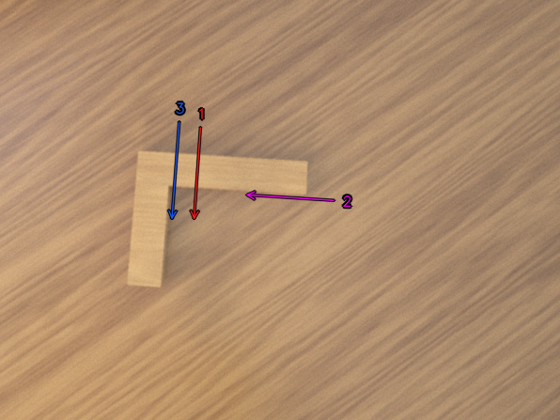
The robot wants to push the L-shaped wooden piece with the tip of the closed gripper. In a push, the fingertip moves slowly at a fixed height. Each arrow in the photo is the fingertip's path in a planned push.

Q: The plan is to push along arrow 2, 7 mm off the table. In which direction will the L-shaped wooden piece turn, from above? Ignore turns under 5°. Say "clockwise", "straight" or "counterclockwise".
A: straight
